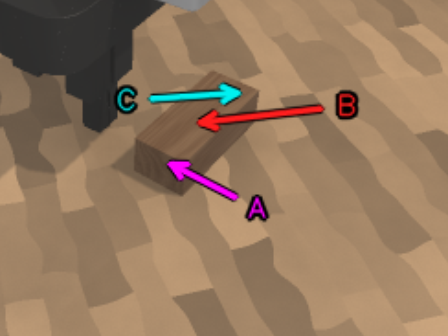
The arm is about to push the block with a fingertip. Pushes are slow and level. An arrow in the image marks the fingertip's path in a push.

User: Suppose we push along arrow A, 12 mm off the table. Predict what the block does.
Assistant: It slides, and turns clockwise by about 20° (seen from above).

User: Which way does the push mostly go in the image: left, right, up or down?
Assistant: left
